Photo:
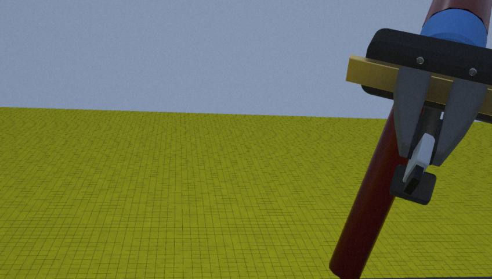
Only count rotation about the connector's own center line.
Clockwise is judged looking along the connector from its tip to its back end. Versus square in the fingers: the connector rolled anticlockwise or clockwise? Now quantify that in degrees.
Clockwise, 13°
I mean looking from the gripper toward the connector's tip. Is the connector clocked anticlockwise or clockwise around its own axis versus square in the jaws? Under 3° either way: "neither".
Anticlockwise
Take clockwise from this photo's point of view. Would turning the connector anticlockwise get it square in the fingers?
Yes
